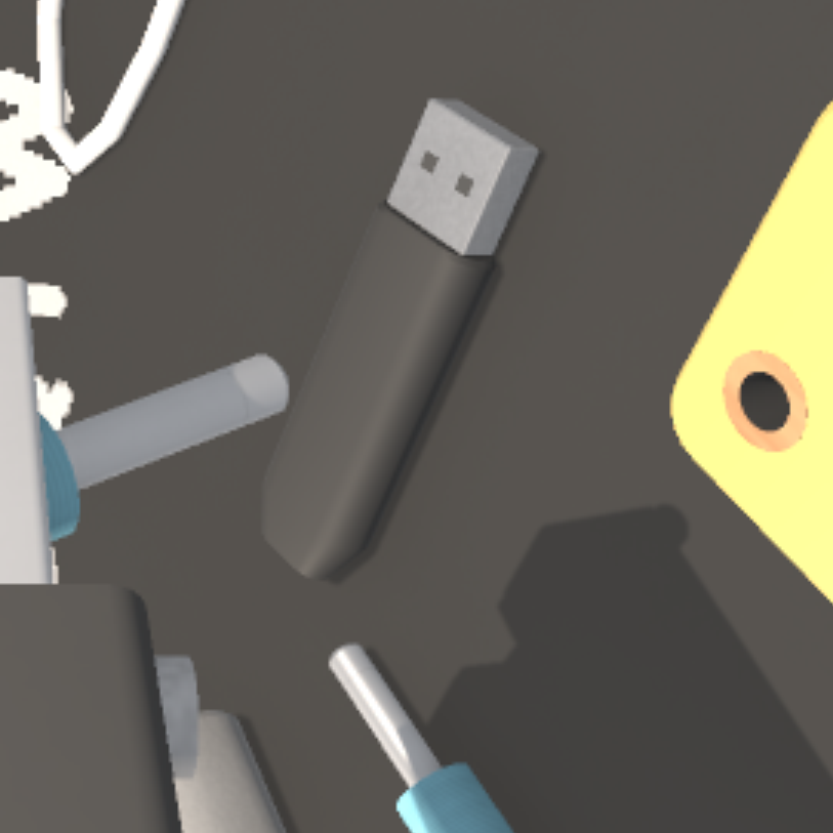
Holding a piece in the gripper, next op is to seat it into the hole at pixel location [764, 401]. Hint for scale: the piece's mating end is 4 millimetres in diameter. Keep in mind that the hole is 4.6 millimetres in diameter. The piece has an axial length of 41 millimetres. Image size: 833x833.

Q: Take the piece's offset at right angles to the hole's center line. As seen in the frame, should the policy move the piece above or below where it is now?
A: Below
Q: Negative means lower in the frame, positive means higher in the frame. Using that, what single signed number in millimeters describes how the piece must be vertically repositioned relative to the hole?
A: -10.8 mm
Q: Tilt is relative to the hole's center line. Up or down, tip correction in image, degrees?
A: Down 5°
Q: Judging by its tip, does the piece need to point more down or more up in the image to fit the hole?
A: down
